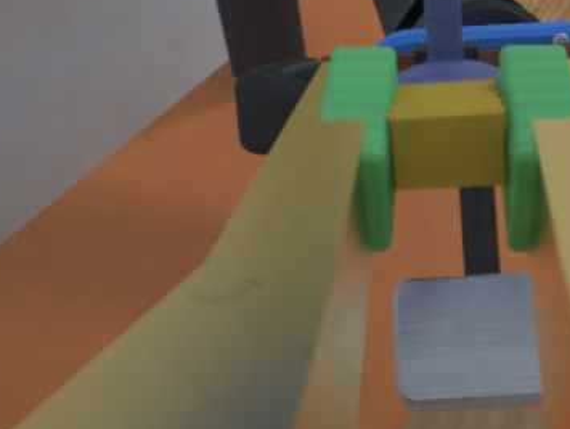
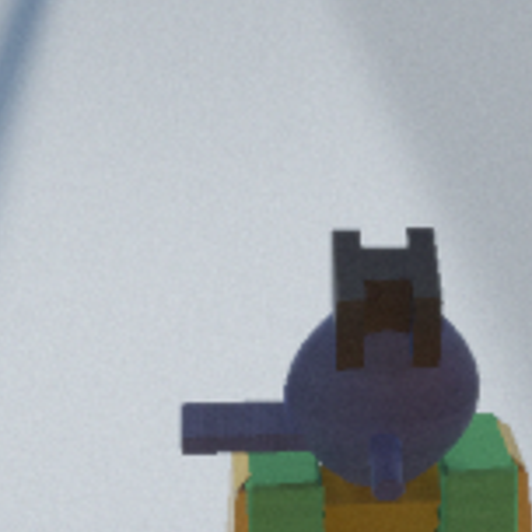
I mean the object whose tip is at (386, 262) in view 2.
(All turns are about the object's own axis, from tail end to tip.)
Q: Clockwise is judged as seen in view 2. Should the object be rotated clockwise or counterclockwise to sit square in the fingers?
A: counterclockwise

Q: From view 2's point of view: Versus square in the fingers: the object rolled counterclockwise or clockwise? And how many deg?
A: clockwise, 3 degrees
